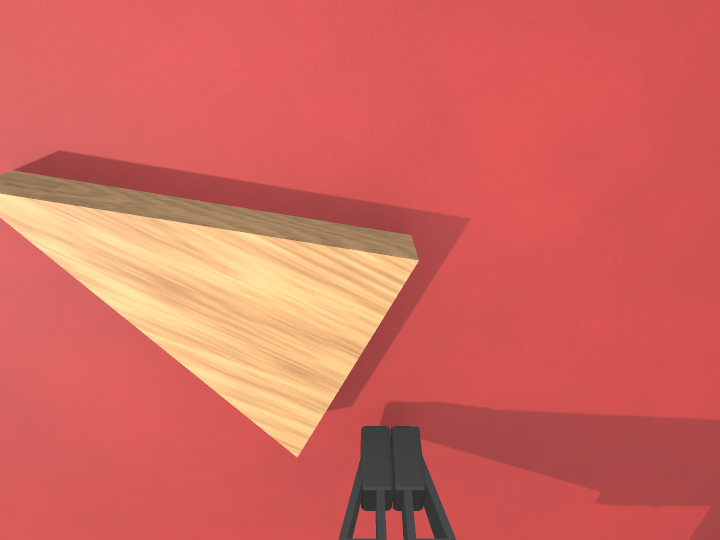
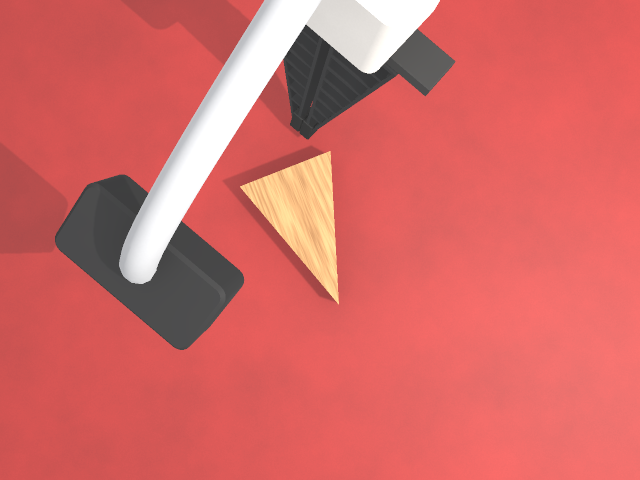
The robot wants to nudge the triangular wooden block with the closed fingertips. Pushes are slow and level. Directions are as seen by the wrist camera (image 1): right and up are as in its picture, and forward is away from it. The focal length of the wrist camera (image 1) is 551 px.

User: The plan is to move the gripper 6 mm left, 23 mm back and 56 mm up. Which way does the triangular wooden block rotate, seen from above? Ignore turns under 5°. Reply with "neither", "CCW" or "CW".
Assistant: CCW

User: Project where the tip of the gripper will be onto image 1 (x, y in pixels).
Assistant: [368, 213]
